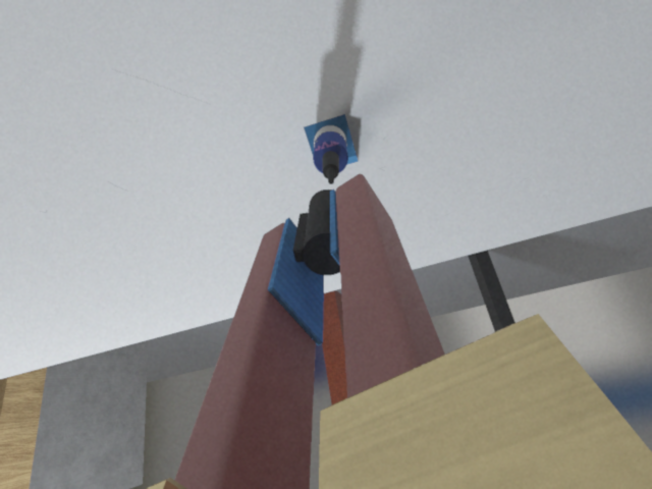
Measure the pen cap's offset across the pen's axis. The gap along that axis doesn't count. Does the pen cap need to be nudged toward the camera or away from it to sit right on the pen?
Toward it
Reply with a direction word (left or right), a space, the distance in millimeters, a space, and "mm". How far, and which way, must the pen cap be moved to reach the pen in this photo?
right 1 mm
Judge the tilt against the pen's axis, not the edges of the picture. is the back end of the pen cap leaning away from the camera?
no
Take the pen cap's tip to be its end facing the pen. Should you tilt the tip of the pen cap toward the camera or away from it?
toward
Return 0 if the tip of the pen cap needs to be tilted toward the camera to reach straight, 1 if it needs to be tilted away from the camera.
0
